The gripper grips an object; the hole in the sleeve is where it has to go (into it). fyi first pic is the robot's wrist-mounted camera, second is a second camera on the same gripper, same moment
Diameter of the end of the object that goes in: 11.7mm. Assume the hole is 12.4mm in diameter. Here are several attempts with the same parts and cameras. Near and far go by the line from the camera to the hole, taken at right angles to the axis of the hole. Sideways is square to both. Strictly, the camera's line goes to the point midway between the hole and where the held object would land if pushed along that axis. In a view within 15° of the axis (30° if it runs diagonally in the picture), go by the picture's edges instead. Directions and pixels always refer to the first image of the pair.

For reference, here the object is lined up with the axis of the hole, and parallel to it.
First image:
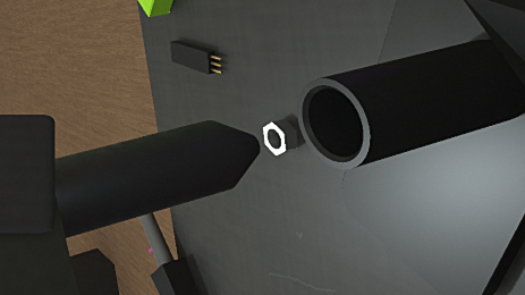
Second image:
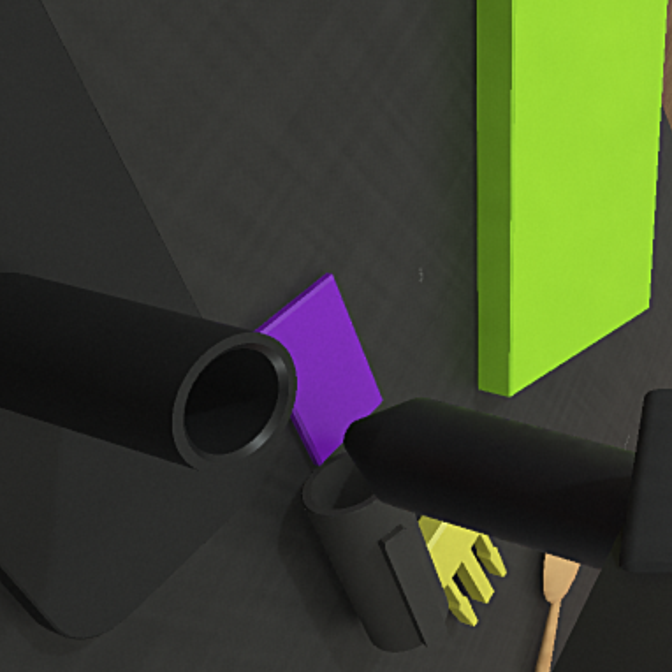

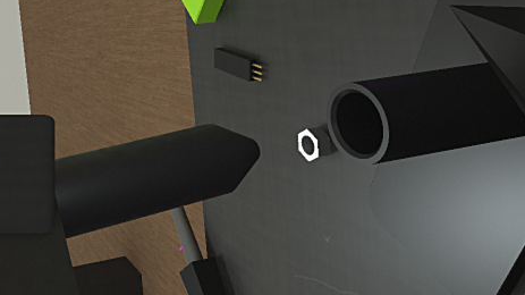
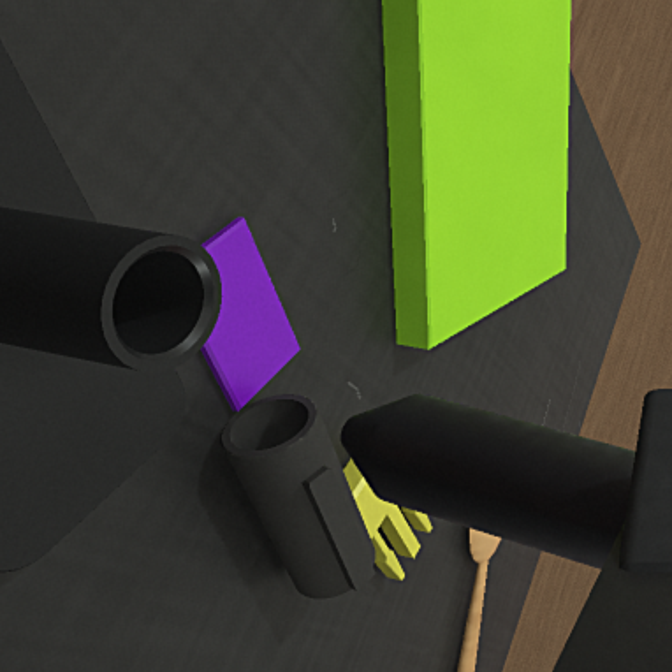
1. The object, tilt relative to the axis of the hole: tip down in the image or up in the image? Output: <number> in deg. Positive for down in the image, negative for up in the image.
-4

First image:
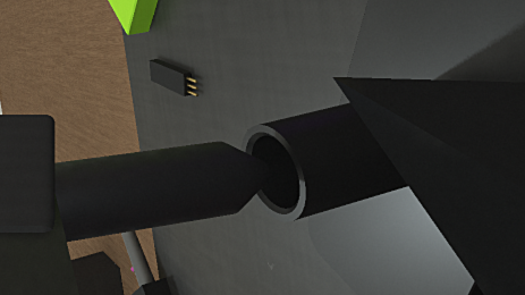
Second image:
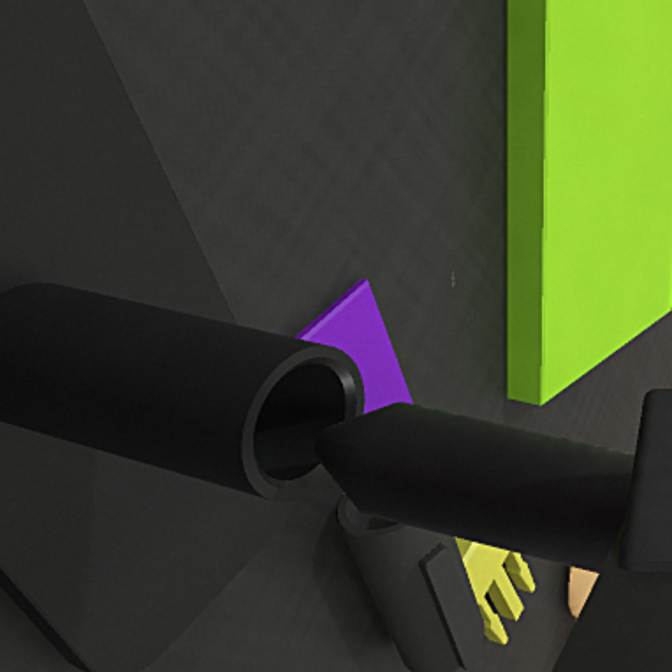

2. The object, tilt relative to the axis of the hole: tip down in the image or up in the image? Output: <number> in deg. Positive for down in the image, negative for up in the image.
5

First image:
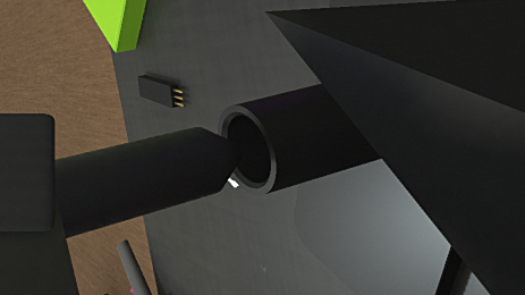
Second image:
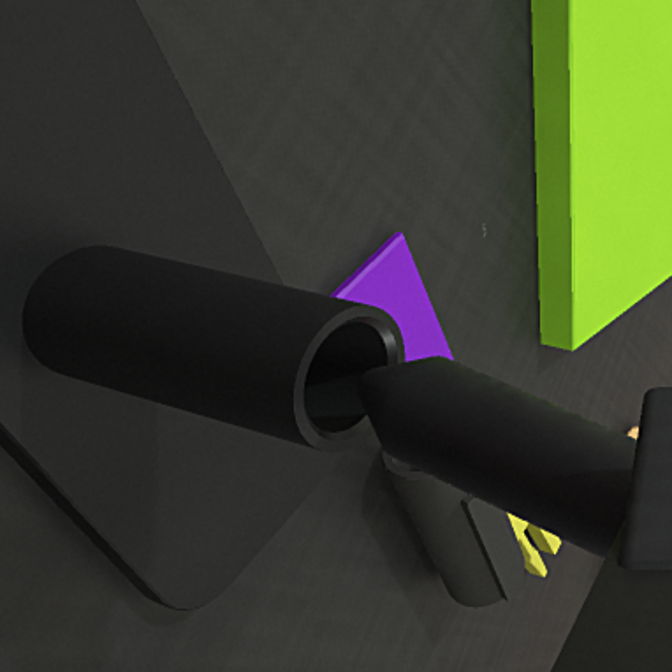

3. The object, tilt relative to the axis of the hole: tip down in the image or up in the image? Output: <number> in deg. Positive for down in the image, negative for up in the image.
0

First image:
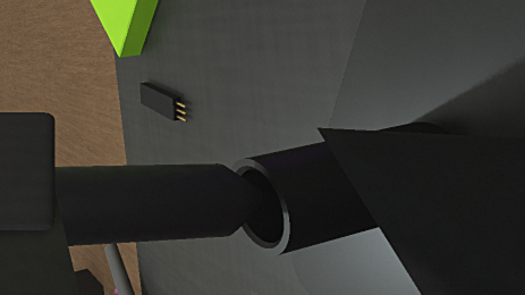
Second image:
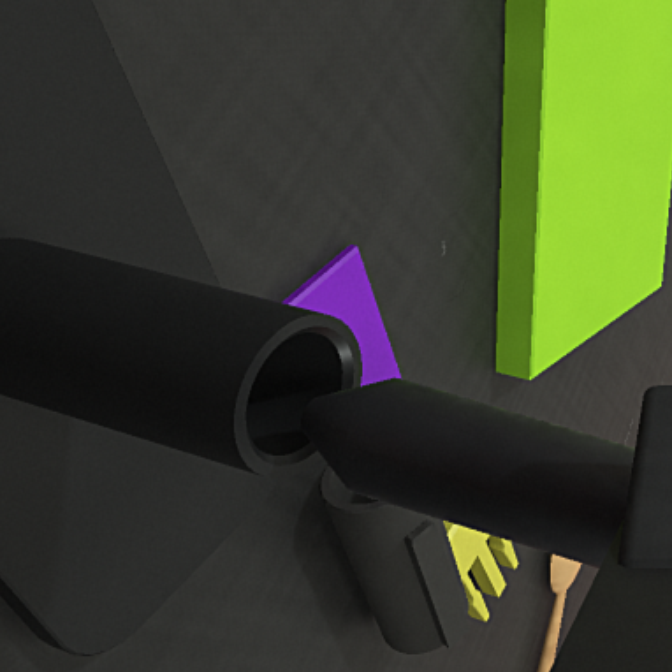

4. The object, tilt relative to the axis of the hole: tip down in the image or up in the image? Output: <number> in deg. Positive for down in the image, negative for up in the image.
9

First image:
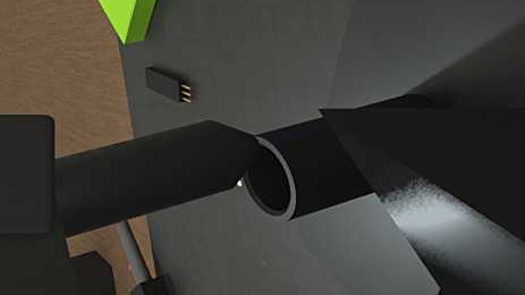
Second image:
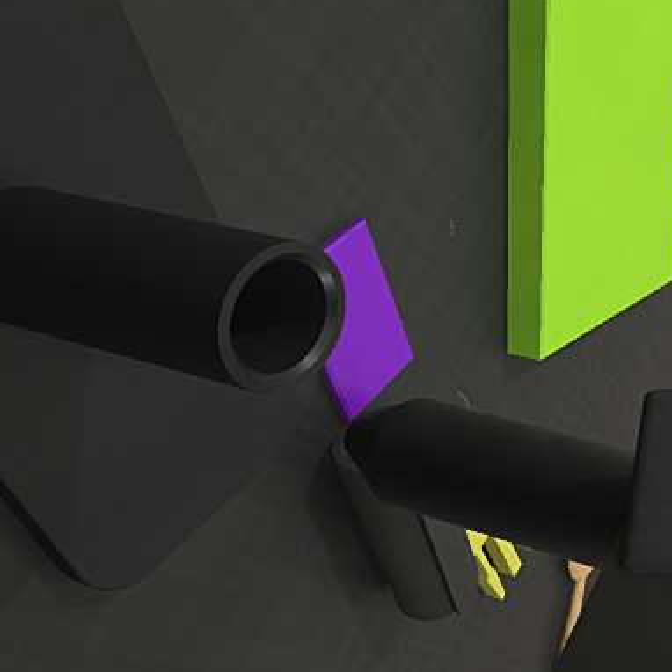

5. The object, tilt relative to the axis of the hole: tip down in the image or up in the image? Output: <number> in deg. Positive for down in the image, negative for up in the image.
0
